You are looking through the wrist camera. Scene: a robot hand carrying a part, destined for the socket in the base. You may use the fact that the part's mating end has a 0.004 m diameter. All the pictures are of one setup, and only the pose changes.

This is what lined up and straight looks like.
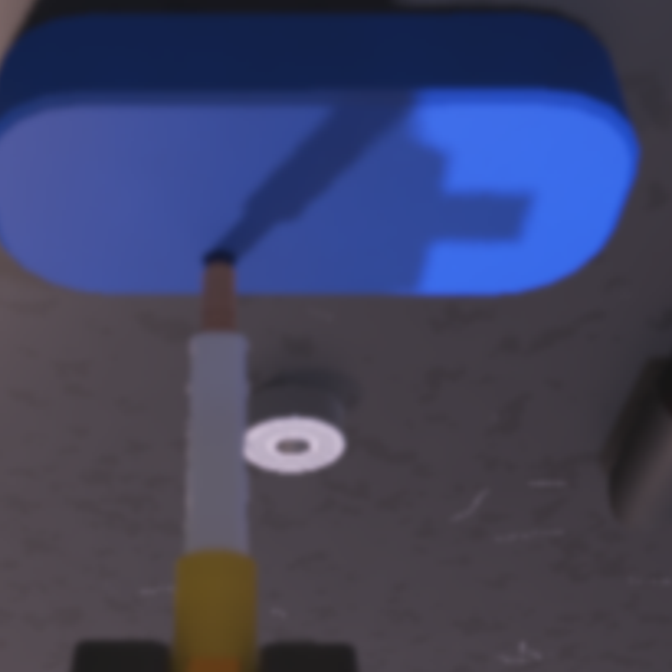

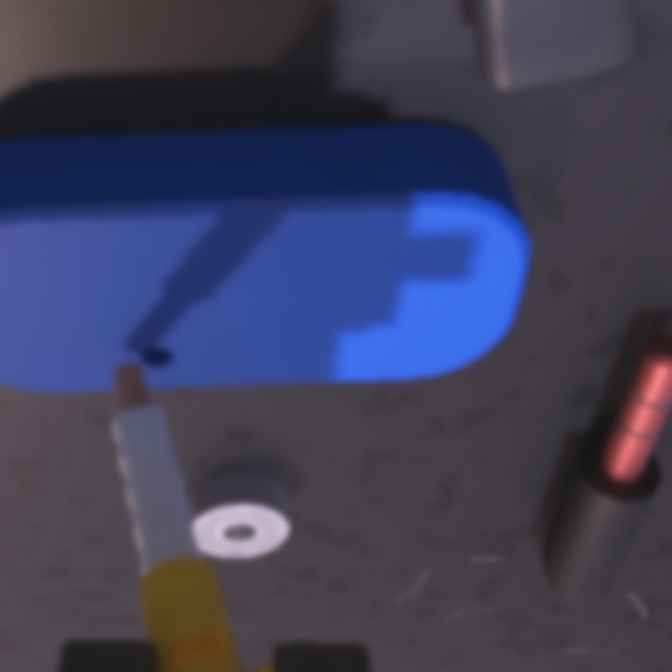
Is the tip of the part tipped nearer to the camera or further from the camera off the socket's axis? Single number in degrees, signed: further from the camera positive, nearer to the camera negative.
16
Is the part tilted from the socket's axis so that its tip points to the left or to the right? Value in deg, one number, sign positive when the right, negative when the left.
-9
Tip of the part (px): (127, 373)
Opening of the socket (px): (157, 357)
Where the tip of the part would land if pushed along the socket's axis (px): (128, 357)
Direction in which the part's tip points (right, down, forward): [-0.20, -0.50, 0.84]
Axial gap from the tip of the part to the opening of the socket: 2.6 mm

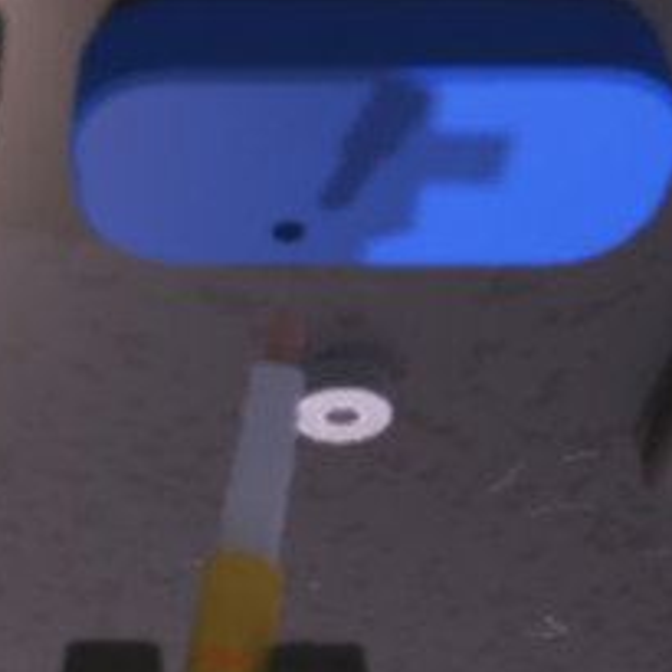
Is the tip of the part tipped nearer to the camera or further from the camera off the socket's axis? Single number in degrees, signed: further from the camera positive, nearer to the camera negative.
10
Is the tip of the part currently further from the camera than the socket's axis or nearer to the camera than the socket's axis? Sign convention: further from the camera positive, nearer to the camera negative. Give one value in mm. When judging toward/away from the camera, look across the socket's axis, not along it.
2.9
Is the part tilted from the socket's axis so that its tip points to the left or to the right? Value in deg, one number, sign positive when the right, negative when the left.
8
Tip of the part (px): (288, 316)
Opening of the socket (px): (288, 231)
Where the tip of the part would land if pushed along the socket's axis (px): (286, 246)
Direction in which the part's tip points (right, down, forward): [0.17, -0.67, 0.73]
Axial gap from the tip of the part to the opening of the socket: 11.0 mm

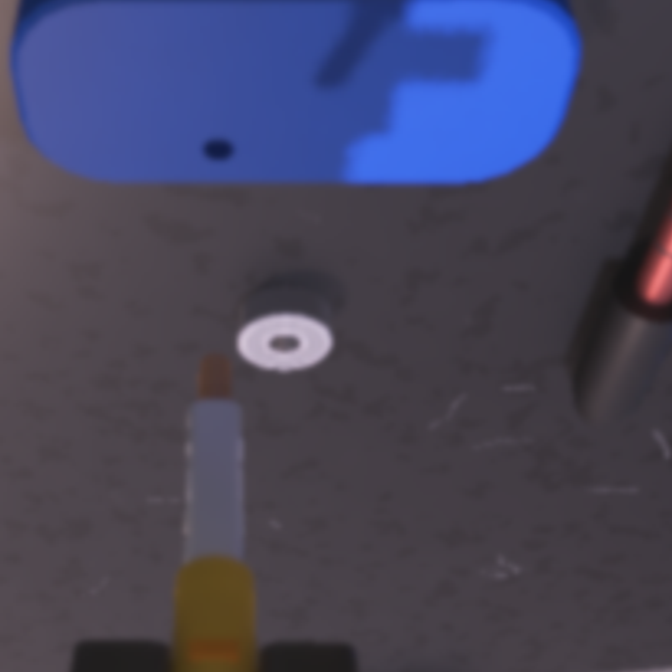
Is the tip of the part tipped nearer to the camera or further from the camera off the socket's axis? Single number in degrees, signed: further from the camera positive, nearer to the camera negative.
20
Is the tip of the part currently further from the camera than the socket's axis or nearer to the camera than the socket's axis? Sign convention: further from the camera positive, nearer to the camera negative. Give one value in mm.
9.7
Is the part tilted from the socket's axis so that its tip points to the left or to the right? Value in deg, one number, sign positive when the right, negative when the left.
0
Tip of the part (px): (215, 364)
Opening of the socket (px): (218, 149)
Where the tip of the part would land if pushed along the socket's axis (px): (217, 197)
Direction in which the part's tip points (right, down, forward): [0.00, -0.53, 0.85]
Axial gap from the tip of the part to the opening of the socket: 28.2 mm

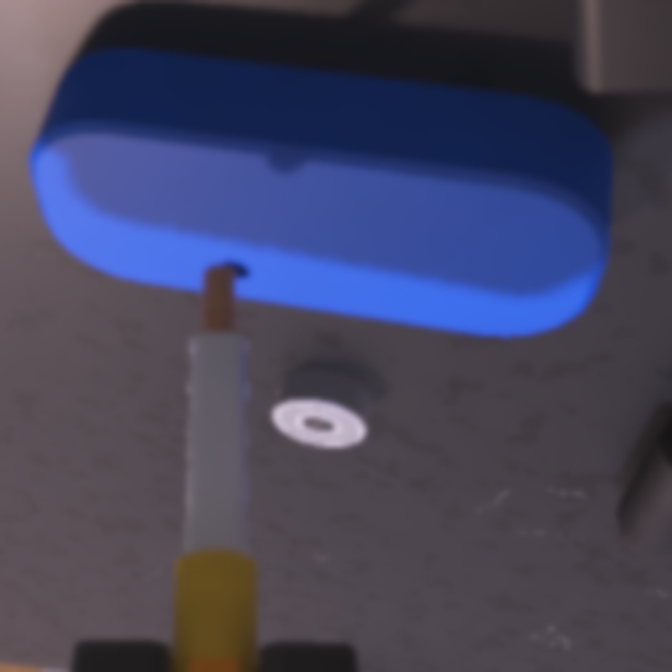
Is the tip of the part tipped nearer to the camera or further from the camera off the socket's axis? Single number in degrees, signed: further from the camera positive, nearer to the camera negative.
7
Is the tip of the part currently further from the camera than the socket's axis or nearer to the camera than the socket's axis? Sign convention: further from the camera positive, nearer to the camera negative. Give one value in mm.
-15.7
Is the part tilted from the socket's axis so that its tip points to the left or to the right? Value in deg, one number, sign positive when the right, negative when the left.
-11
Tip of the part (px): (219, 273)
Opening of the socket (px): (234, 270)
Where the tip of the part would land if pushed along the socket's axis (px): (238, 201)
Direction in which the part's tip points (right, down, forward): [0.01, -0.78, 0.62]
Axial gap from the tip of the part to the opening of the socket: 10.7 mm

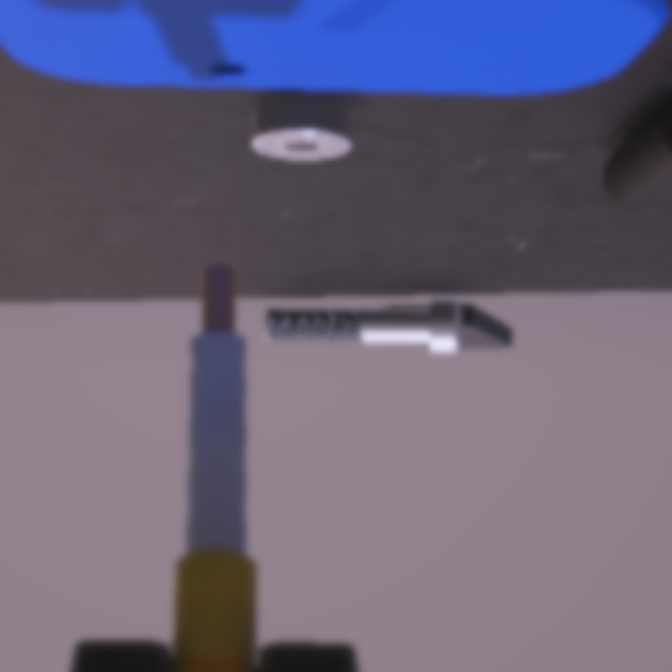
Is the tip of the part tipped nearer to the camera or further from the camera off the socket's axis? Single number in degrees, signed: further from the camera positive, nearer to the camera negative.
28
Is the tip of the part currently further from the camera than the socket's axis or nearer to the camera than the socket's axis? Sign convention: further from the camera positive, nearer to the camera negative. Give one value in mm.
4.7
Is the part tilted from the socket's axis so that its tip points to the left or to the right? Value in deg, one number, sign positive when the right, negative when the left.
-1
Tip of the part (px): (219, 273)
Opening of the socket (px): (228, 69)
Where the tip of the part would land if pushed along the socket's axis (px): (226, 82)
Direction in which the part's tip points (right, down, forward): [0.01, -0.78, 0.62]
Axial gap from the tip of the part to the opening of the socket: 23.4 mm

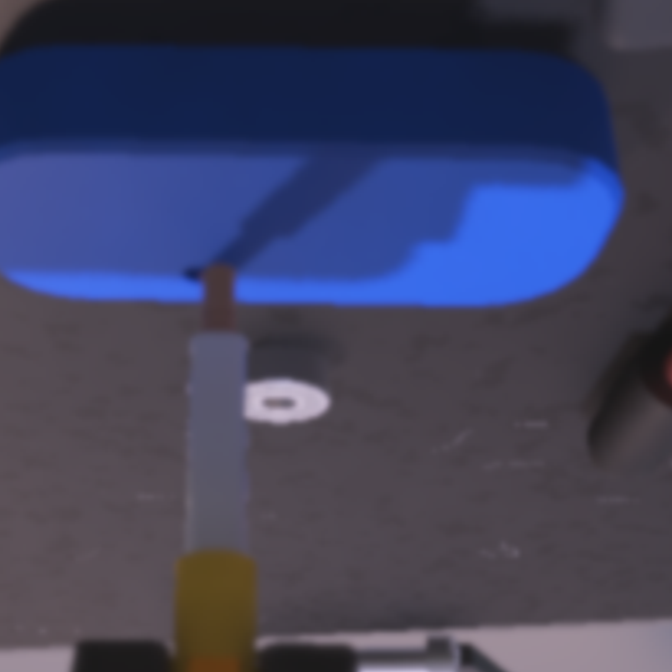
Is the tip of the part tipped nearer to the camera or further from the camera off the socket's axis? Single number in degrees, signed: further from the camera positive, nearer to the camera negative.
10
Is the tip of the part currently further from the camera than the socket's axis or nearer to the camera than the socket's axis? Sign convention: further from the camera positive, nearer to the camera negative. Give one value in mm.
-1.5
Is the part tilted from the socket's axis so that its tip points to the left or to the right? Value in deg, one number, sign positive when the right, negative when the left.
-1
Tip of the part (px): (219, 273)
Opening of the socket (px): (200, 275)
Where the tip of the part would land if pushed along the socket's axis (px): (219, 270)
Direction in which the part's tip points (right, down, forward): [0.01, -0.78, 0.62]
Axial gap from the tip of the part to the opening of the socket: 0.5 mm

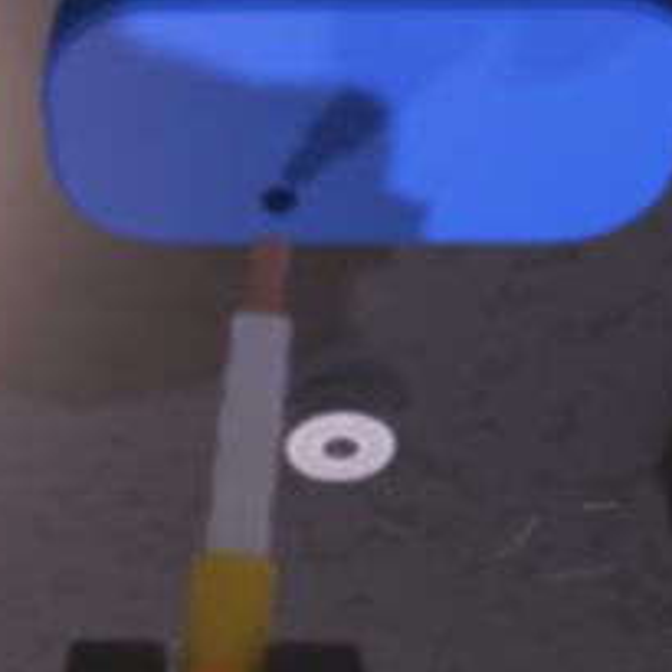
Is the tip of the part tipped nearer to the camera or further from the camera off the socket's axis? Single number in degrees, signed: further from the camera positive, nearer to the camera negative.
-16
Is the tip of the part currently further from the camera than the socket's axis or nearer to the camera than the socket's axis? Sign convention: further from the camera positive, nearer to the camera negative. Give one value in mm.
0.6
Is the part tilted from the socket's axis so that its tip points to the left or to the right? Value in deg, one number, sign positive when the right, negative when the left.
7
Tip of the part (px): (271, 244)
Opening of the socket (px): (279, 200)
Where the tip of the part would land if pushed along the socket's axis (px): (269, 205)
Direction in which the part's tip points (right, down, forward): [0.12, -0.86, 0.50]
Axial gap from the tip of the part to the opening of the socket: 6.7 mm
